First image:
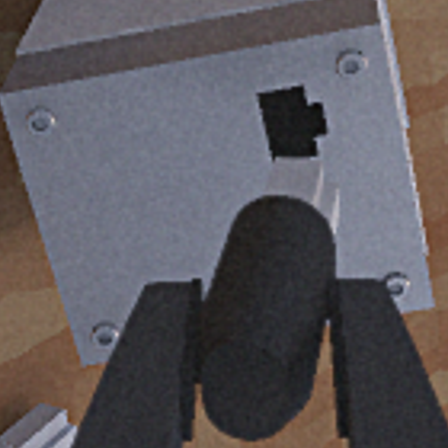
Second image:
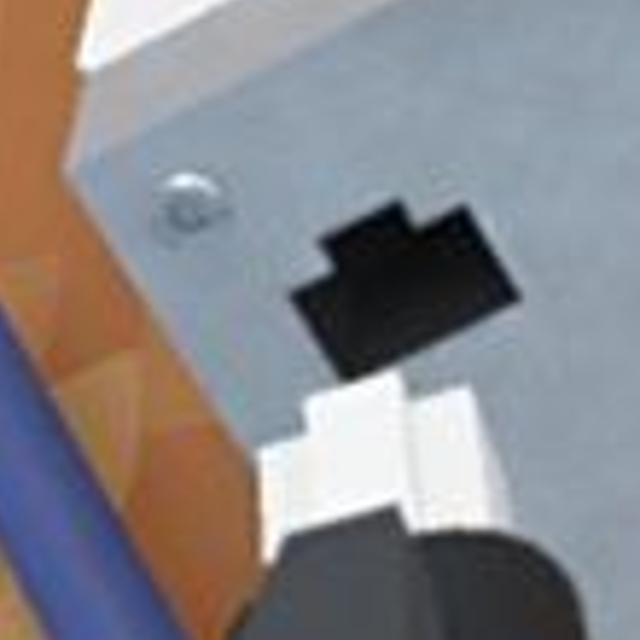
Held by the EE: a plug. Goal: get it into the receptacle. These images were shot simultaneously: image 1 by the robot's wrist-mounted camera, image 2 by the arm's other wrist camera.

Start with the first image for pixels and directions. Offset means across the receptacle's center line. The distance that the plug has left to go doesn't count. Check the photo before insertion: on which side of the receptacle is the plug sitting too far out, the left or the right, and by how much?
The right, 1.8 mm

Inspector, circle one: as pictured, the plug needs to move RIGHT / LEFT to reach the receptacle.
Left

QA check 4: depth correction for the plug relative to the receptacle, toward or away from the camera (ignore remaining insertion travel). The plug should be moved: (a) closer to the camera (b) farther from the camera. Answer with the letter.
b

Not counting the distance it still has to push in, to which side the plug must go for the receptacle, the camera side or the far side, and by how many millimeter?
To the far side, 0.7 mm.

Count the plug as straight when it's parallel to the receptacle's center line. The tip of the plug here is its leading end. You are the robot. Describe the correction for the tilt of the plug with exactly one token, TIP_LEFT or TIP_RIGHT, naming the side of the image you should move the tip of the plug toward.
TIP_LEFT

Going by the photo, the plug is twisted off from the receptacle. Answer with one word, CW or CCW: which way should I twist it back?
CCW

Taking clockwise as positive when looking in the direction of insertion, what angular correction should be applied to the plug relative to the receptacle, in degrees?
-11°

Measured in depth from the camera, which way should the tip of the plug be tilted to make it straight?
Away from the camera
